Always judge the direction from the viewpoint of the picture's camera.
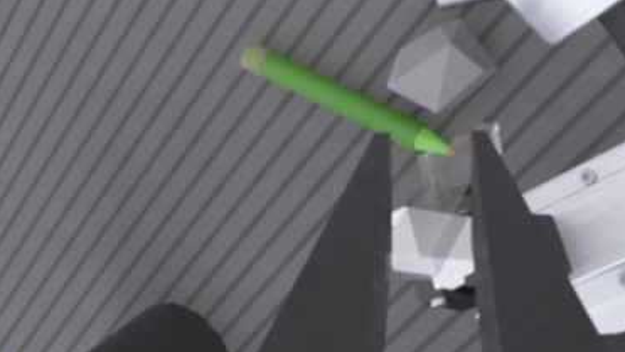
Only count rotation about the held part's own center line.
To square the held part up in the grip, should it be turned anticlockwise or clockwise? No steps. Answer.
Clockwise
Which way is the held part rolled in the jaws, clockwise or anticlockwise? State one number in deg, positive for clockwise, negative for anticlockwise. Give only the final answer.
-10
